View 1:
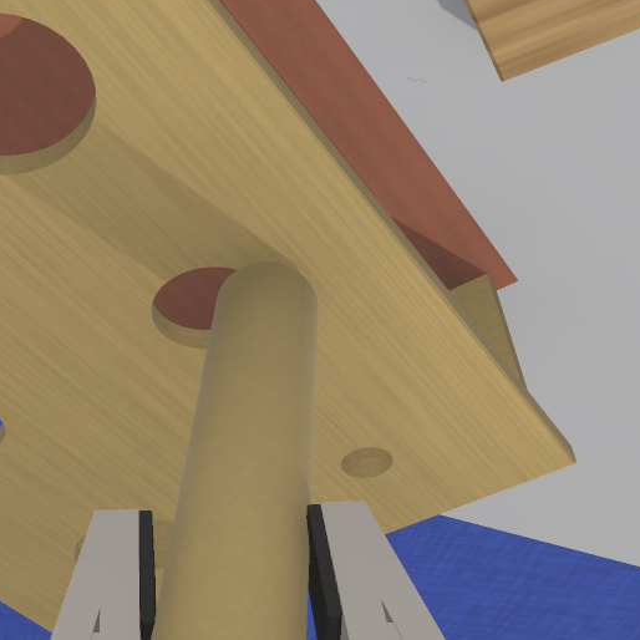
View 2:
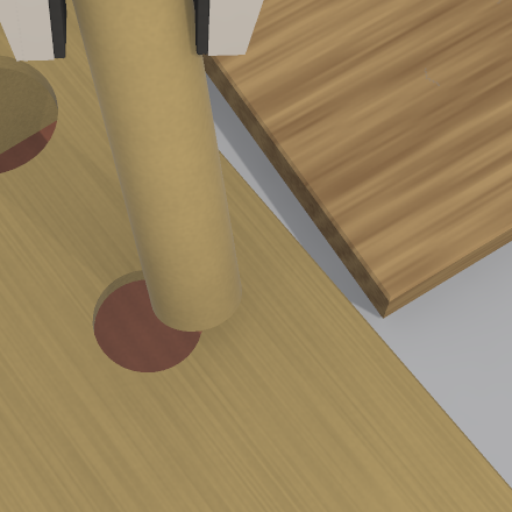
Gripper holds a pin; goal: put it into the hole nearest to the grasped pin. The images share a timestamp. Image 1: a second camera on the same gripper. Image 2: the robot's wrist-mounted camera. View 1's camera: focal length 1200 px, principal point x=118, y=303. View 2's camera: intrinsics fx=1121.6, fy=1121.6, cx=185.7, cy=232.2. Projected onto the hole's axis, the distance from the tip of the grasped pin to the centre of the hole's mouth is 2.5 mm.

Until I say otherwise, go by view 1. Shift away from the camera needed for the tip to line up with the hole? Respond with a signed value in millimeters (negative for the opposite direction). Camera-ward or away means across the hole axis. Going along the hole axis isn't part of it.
+1.9
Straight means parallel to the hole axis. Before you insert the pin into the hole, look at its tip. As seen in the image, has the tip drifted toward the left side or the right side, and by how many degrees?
The right side, 7 degrees
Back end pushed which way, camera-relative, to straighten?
Away from the camera.
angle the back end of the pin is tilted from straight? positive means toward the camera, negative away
+19°
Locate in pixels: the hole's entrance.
x=211, y=309
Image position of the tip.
x=266, y=307
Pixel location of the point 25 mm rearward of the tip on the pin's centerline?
x=255, y=410
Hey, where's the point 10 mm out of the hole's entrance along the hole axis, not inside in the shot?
x=215, y=365
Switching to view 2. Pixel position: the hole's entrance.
x=147, y=320
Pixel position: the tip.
x=196, y=295
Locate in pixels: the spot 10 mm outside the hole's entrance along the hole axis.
x=147, y=293
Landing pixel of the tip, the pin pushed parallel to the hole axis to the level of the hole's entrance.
x=195, y=302
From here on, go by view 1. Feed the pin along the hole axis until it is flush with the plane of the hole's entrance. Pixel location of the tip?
x=265, y=294
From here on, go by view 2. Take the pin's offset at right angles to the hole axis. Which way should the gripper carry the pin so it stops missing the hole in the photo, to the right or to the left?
It should carry it to the left.
